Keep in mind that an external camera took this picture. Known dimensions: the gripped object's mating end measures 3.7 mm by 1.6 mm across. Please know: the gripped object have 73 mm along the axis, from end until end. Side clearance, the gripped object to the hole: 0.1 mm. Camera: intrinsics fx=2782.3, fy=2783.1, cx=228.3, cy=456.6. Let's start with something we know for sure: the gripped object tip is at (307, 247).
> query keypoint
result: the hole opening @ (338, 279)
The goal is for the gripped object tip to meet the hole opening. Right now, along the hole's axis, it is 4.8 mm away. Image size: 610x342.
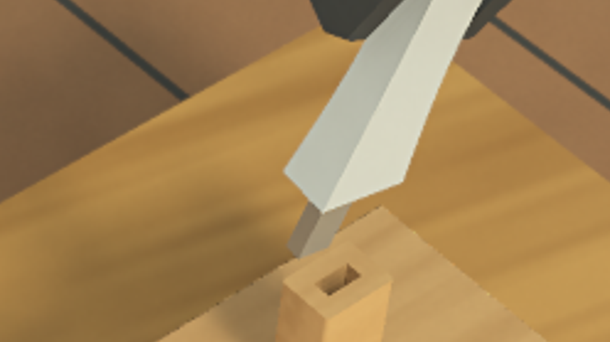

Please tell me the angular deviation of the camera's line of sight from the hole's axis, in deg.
44.0 degrees

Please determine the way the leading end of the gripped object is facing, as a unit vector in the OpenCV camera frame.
[-0.33, 0.63, 0.70]

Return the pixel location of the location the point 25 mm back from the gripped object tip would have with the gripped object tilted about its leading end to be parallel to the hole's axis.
(339, 19)

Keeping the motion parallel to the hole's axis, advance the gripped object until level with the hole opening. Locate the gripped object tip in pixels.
(301, 286)

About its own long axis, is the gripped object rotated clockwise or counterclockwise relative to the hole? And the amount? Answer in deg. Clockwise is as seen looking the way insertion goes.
clockwise, 1.3 degrees

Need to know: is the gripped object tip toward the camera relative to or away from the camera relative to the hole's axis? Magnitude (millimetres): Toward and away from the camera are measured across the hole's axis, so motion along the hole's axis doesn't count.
toward, 1.5 mm

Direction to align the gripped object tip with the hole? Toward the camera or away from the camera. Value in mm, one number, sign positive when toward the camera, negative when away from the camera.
-1.5

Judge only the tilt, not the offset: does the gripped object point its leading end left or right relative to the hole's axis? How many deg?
left, 14.6 degrees

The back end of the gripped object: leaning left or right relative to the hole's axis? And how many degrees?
right, 14.6 degrees

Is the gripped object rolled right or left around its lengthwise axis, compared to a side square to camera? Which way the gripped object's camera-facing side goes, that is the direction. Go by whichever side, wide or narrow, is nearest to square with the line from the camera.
left

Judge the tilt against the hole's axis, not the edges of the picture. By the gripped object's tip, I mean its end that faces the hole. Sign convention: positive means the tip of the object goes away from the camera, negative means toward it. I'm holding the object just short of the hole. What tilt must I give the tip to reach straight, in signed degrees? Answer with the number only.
4.2

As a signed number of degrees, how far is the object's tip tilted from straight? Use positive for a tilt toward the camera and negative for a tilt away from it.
+4.2°

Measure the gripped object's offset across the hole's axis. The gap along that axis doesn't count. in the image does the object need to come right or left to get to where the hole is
right
